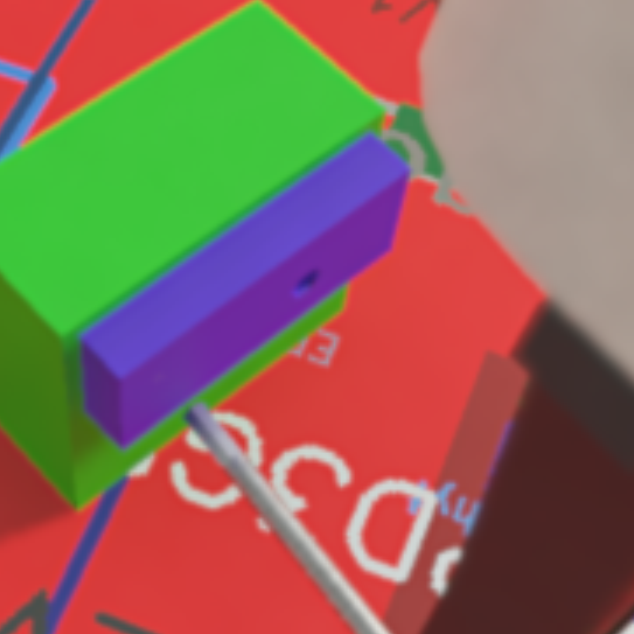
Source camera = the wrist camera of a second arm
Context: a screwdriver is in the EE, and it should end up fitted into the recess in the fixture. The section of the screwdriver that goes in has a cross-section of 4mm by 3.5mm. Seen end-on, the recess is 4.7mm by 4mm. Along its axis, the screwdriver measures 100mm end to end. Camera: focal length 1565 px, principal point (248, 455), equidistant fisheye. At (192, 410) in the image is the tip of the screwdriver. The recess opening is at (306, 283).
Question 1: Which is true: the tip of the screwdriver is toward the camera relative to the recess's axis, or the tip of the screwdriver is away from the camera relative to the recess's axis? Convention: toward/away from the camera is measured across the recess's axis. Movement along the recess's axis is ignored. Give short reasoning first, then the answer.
Tip at (192, 410), recess at (306, 283)
Gap along the axis ≈ 0.3 mm
Pushed straight in, it lands at (191, 408)
Its miss has a component of 7.4 px away from the camera
Scale that way ≈ 2.38 px/mm
Offset = 7.4 / 2.38 = 3.1 mm
So: Away
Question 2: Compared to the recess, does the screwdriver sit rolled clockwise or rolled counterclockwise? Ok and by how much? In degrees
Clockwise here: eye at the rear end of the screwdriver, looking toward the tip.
Can't tell exactly from this view: somewhere between 45 deg clockwise and 13 deg counterclockwise. A closer look or another angle would help.
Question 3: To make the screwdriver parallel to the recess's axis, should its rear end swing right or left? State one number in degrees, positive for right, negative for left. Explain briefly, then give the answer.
Tip at (192, 410)
30 mm back along its center line: (319, 570)
If it were straight, that would be at (335, 558)
The difference has a component of 18.8 px left
At about 7.27 px/mm, that's 18.8 / 7.27 = 2.6 mm
Its rear end leans asin(2.6 / 30) = 5° that way, so its tip points right
So: 5
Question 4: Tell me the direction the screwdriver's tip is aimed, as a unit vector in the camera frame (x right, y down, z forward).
[-0.59, -0.74, 0.32]
